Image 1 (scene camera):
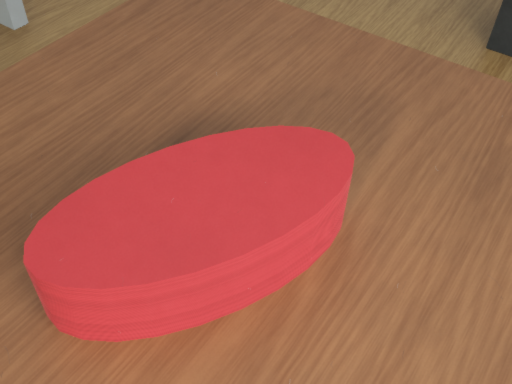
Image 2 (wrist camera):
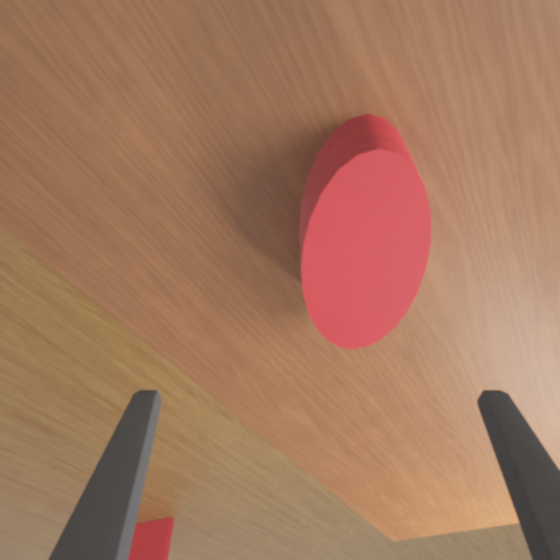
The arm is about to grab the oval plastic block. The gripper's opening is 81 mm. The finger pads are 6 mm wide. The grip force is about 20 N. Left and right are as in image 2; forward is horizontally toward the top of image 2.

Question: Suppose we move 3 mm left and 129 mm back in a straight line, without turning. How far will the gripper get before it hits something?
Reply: All the way
